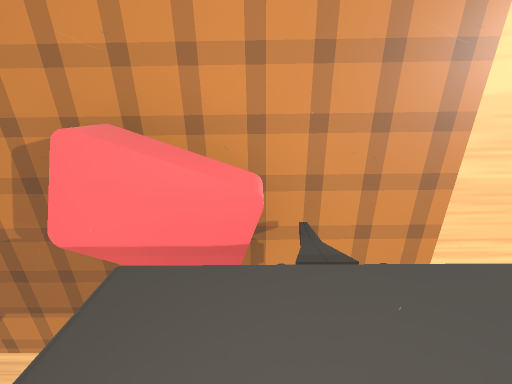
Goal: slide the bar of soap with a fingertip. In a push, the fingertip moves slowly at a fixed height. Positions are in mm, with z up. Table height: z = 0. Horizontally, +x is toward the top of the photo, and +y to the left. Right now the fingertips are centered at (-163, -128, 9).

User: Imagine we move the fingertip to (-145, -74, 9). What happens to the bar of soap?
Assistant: It slides, and turns counterclockwise by about 10° (seen from above).

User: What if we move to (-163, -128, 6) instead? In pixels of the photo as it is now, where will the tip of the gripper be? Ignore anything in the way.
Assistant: (301, 222)

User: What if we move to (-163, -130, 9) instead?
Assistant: (306, 225)
